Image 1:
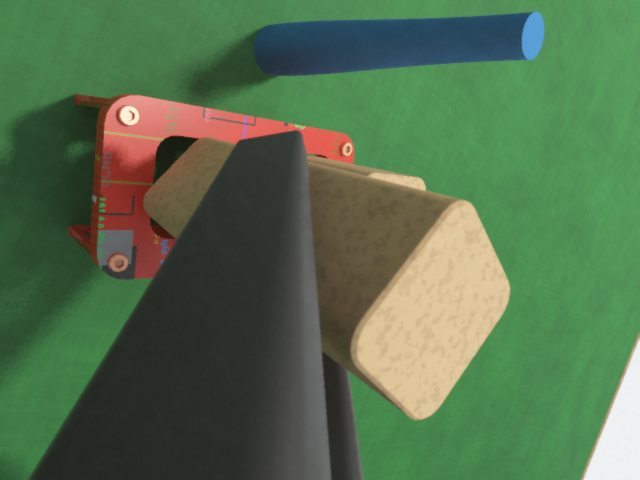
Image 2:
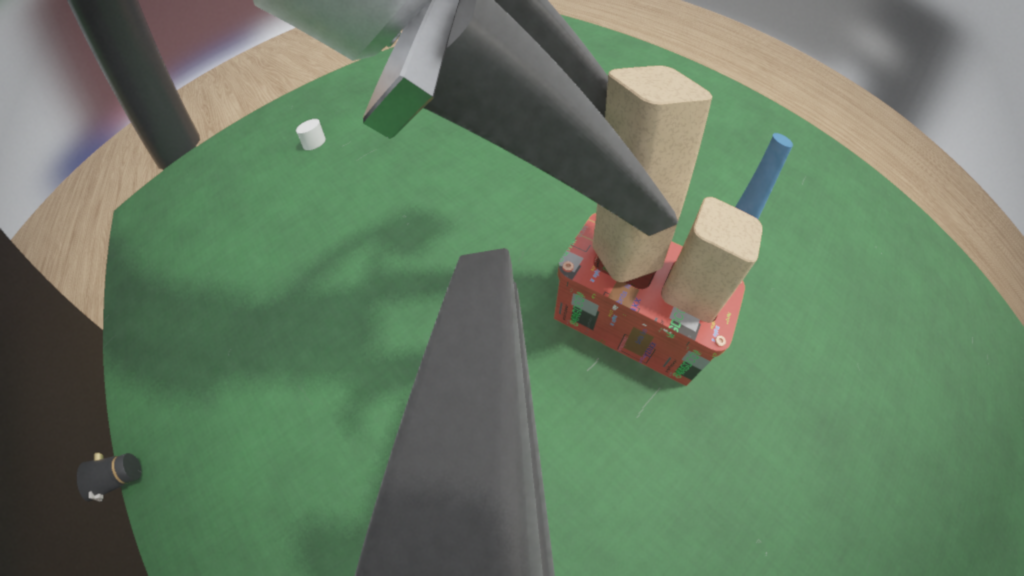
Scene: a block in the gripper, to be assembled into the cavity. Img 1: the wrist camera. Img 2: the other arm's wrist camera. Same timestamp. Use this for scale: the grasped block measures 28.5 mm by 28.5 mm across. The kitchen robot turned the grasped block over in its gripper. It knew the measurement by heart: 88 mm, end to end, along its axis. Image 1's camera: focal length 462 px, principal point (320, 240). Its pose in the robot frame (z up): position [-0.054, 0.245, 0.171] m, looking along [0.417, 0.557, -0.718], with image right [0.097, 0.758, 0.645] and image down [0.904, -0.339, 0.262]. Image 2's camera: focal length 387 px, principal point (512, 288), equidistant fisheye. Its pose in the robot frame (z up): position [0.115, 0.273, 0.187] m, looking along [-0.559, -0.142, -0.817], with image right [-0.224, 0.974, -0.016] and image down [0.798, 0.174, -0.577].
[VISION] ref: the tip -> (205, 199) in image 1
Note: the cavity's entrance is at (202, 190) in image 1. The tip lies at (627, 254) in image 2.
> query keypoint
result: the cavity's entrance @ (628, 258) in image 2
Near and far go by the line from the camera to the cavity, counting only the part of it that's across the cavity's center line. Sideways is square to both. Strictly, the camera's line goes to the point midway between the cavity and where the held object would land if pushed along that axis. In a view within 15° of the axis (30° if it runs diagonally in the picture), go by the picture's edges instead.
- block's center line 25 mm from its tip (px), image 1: (245, 219)
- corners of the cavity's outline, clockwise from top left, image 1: (157, 132), (251, 145), (239, 237), (148, 239)
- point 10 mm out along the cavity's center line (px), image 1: (218, 196)
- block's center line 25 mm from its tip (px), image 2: (636, 216)
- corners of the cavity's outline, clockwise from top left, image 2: (612, 227), (665, 251), (646, 293), (589, 265)
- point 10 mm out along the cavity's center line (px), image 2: (633, 245)
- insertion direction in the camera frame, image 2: [0.02, 0.58, 0.82]
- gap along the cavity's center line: 4.2 mm
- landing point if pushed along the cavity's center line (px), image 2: (625, 260)
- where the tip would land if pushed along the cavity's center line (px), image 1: (198, 196)

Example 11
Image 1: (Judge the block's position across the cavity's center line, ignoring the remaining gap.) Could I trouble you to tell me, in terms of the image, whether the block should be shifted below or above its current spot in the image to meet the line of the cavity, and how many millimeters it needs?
Above, 2.2 mm

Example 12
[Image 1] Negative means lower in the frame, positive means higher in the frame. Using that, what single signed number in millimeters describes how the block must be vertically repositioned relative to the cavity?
+2.2 mm

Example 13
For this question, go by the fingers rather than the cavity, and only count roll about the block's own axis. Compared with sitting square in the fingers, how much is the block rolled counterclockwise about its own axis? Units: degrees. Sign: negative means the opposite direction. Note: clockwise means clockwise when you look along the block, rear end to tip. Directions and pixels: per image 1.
18.8

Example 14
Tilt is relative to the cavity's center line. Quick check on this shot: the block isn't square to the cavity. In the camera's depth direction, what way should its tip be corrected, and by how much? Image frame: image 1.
Toward the camera, 3.2°

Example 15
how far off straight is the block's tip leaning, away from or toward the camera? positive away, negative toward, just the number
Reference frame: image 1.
+3.2°

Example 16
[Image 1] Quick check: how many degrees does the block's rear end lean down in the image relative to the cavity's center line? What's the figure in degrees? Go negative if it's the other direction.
1.5

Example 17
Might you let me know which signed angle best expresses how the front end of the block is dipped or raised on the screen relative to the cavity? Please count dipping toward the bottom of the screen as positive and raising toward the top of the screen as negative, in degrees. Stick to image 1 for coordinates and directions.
-1.5°

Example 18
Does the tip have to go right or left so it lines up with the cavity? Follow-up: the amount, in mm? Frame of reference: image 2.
1.2 mm right

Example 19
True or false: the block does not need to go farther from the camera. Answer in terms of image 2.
False

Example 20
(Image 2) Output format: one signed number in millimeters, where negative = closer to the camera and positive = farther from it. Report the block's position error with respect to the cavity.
-1.8
